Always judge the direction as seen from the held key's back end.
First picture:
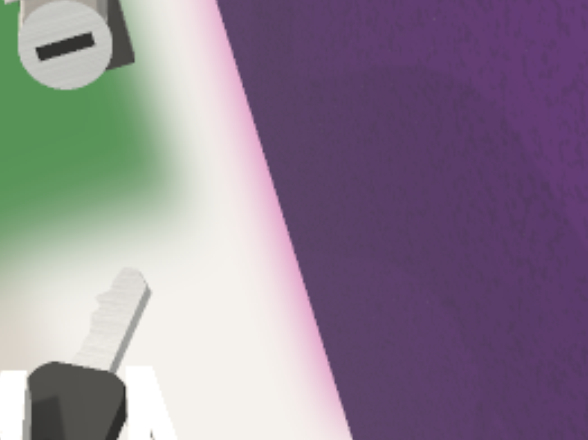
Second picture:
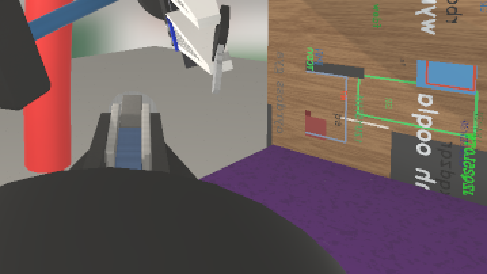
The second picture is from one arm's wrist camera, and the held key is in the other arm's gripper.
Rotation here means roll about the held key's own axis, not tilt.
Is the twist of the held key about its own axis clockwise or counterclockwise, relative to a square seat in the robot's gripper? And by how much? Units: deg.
Counterclockwise, 26°
